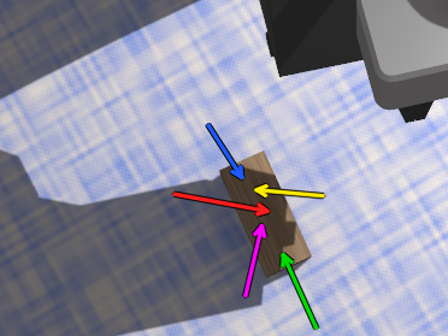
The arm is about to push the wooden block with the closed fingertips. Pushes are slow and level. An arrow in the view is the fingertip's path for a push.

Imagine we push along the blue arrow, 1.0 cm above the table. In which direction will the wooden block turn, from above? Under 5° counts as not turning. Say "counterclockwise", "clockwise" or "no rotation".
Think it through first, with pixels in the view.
The push goes from [208, 125] to [241, 177].
In the view, it goes mostly down.
The center of mass is at [265, 214].
The push's line passes through the center of mass.
Pushing down, through the center of mass, slides it with almost no turn.
Answer: no rotation
